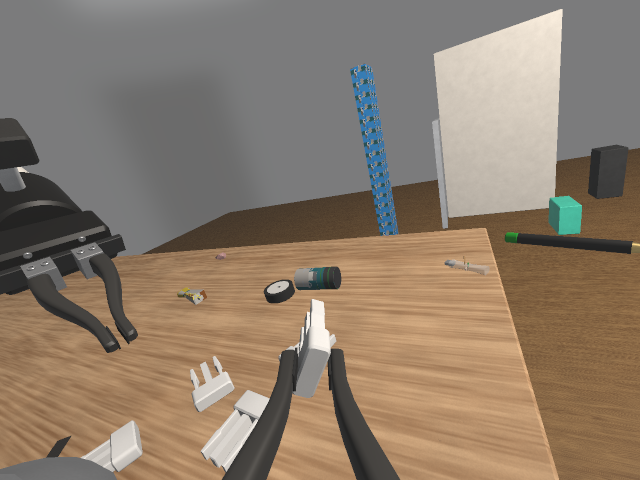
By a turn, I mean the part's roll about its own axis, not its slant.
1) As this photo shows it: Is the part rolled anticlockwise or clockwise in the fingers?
Clockwise
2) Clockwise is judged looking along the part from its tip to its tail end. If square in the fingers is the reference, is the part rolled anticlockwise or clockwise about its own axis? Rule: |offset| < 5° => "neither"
Anticlockwise
